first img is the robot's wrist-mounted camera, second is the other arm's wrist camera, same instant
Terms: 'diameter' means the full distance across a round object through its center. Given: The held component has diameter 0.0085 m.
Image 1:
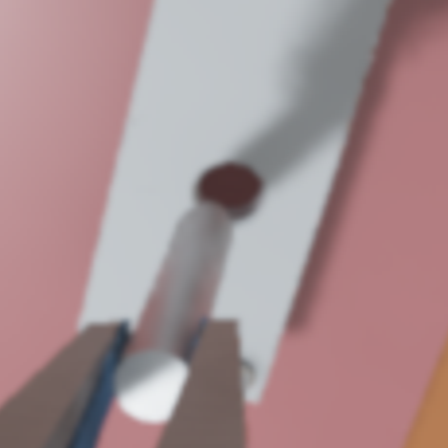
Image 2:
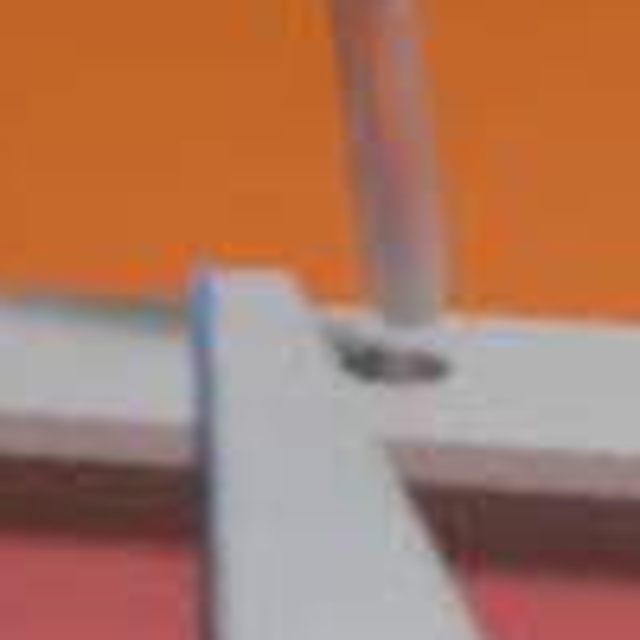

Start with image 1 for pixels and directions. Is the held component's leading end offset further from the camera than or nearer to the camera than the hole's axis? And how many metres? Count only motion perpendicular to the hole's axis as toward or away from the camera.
Further, 0.0010 m
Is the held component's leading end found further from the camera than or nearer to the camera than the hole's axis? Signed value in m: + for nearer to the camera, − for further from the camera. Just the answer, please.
-0.0010
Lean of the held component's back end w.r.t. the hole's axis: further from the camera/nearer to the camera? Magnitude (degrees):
Nearer, 9°
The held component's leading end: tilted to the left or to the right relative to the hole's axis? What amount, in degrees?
Right, 6°
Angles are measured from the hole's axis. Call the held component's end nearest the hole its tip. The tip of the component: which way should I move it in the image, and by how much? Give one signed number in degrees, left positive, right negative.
6°
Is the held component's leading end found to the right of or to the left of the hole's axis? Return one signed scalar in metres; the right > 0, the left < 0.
-0.0029
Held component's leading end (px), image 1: (209, 219)
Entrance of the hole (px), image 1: (229, 194)
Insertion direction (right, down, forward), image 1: [-0.08, -0.47, 0.88]
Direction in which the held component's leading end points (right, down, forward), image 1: [0.01, -0.33, 0.94]
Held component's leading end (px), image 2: (410, 317)
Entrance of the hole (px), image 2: (395, 362)
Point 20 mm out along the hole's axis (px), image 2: (400, 176)
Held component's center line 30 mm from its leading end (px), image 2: (377, 44)
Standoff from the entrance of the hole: 0.0061 m
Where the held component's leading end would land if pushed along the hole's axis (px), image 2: (409, 373)
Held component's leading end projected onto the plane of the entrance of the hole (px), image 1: (210, 199)
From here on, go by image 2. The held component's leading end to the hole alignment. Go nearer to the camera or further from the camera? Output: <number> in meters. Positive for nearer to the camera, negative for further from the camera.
-0.0027
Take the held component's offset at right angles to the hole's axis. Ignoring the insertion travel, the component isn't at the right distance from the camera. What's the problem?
It's too close to the camera.
